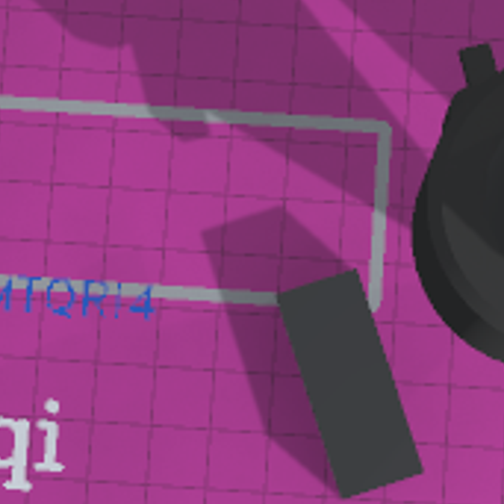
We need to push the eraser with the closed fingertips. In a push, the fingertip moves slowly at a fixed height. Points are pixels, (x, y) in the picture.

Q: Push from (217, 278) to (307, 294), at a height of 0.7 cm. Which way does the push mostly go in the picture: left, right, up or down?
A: right

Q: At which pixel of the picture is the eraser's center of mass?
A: (349, 384)

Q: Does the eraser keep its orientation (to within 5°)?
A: No
